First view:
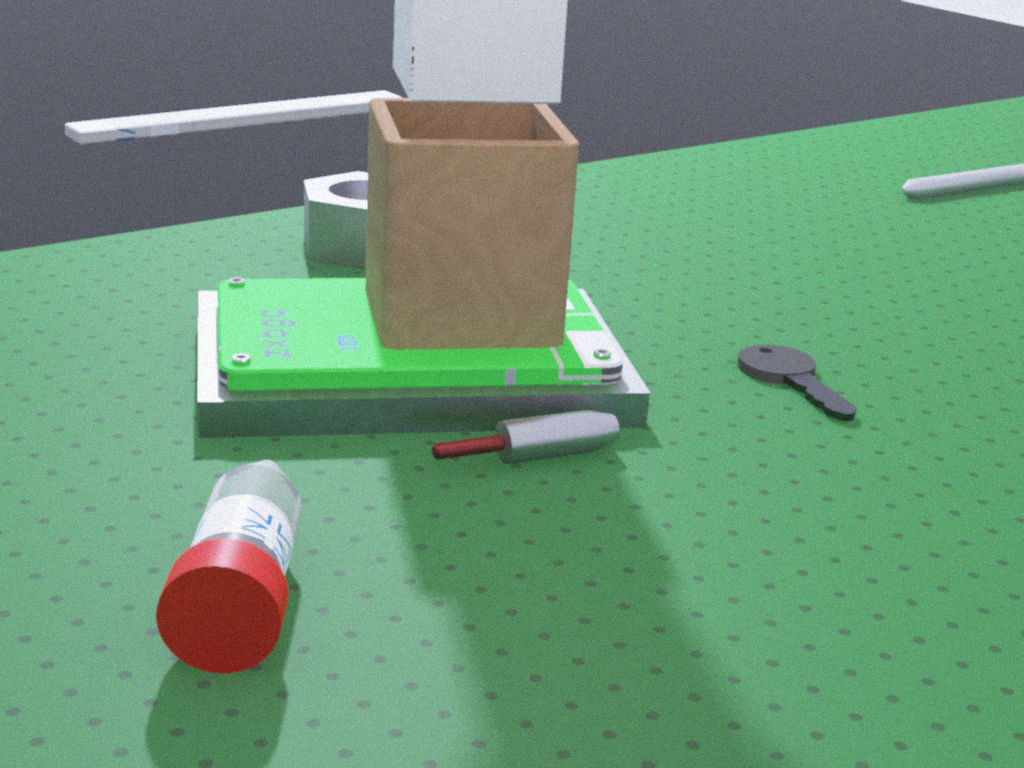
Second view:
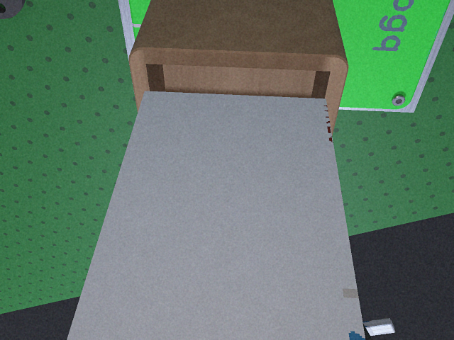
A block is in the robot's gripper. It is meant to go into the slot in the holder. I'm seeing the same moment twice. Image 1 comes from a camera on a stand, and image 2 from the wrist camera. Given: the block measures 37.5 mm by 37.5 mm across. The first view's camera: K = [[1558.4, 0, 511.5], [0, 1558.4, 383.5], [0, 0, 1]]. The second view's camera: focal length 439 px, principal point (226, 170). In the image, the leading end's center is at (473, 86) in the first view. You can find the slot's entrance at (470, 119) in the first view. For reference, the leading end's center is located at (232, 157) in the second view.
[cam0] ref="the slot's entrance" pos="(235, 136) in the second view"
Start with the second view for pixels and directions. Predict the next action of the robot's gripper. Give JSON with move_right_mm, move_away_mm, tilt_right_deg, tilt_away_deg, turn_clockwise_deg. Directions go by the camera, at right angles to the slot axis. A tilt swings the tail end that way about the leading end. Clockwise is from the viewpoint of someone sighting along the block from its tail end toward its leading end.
{"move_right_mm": 0.2, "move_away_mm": 1.4, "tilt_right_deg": 0, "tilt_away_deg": 0, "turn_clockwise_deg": 0}
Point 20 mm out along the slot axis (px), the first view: (474, 42)
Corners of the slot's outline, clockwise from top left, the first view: (383, 100), (532, 102), (563, 140), (401, 138)
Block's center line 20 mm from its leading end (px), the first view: (477, 7)
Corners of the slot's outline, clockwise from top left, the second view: (145, 63), (330, 71), (304, 192), (163, 185)
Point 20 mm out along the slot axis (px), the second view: (231, 196)
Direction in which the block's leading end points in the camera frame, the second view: [0.06, -0.72, 0.69]
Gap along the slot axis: 9.0 mm
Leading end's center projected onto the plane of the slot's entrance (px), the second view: (234, 132)
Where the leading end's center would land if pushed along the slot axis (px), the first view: (472, 121)
